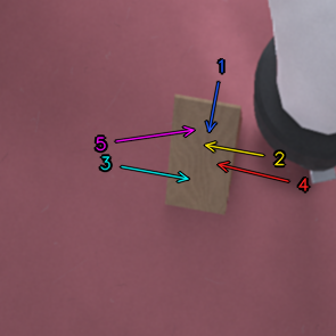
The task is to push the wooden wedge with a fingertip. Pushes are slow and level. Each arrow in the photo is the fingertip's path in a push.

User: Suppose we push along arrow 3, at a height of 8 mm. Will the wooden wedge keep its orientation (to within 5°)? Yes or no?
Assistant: No
